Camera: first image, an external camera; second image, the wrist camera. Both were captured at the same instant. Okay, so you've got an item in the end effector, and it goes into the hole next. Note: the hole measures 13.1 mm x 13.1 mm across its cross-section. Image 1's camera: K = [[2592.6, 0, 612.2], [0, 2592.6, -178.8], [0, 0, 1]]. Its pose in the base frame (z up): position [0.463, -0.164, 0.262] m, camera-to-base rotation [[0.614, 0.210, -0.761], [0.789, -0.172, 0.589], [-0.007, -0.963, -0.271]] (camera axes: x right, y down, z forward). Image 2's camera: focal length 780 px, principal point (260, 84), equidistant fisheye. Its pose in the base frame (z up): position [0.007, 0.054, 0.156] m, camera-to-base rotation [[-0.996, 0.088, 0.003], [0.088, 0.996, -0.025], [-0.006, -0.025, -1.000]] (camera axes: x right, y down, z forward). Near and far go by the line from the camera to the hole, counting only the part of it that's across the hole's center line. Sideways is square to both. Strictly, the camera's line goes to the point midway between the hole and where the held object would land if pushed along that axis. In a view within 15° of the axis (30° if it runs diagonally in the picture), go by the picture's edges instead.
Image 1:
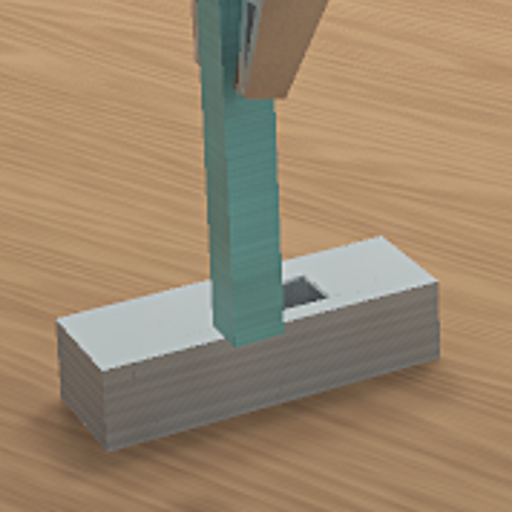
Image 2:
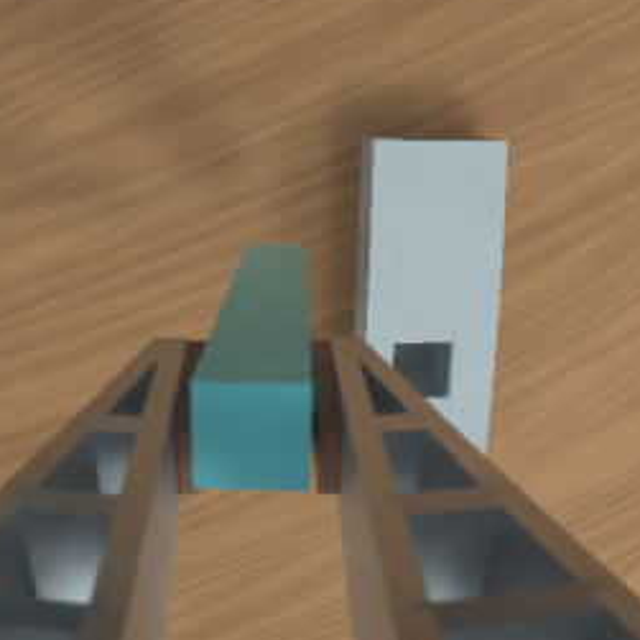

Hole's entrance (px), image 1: (290, 293)
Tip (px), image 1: (248, 329)
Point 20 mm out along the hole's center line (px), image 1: (286, 214)
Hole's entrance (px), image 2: (421, 370)
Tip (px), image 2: (275, 273)
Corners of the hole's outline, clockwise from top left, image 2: (394, 343), (452, 342), (448, 396), (391, 398)
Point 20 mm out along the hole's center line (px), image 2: (441, 403)
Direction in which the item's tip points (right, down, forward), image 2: [0.05, 0.04, 1.00]
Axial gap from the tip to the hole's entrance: 12 mm
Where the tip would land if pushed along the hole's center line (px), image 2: (274, 262)
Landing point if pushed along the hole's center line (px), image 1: (251, 377)
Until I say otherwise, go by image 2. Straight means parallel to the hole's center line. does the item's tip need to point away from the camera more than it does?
no
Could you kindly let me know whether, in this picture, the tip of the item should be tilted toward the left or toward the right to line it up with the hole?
The tip should be tilted toward the left.
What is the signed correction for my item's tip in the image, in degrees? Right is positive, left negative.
-2°
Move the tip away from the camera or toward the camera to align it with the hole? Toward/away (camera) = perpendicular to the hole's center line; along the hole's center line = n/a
Away
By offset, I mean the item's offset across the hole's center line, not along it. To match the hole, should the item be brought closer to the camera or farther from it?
Farther
